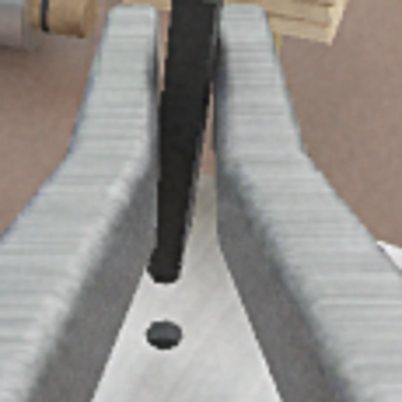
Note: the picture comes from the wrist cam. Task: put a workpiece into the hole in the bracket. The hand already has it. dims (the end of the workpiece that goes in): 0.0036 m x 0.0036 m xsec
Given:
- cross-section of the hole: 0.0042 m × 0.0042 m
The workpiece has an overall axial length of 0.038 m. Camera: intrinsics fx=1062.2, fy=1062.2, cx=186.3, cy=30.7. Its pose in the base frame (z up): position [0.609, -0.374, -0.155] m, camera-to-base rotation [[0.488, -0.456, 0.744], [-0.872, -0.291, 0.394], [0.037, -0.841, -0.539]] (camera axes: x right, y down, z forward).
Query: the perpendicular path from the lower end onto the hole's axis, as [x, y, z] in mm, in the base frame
[-0.3, -0.4, 0.0]

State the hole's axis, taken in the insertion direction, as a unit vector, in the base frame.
[0.00, 0.00, -1.00]

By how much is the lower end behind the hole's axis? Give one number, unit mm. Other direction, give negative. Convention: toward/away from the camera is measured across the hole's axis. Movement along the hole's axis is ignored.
+0.5

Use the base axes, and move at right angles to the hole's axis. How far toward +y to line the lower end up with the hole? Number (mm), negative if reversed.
-0.4

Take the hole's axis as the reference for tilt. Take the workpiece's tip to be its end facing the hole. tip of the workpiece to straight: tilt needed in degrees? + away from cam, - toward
-3.0°

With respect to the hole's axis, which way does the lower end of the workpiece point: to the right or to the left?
left

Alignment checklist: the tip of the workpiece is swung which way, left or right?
left

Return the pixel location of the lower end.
[164, 272]

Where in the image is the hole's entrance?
[164, 334]

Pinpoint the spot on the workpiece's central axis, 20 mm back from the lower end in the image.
[181, 133]

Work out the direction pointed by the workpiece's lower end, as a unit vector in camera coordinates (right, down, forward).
[-0.10, 0.81, 0.58]

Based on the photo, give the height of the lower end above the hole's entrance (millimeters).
9.4

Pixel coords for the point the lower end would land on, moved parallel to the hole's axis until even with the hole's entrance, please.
[162, 331]

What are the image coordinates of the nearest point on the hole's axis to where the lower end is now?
[166, 275]

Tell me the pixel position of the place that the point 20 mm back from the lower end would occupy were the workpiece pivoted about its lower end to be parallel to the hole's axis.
[169, 125]
